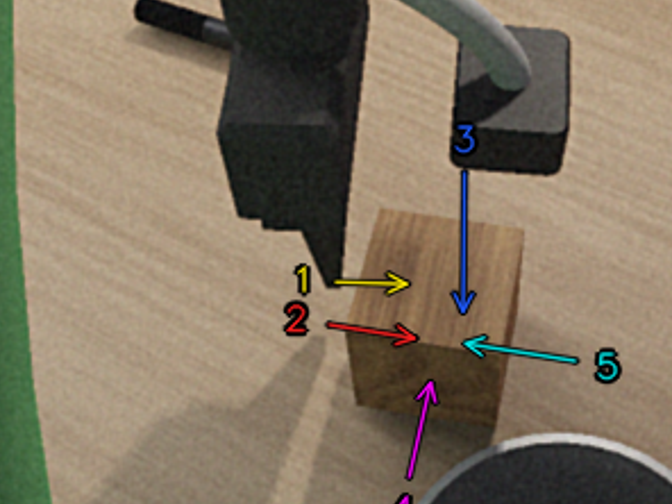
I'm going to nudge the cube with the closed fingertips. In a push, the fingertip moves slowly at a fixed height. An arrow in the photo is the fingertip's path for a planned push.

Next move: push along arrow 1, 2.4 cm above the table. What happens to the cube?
It slides, and turns clockwise by about 15° (seen from above).

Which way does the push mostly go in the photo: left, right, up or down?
right

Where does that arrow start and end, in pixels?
From (335, 282) to (406, 283)
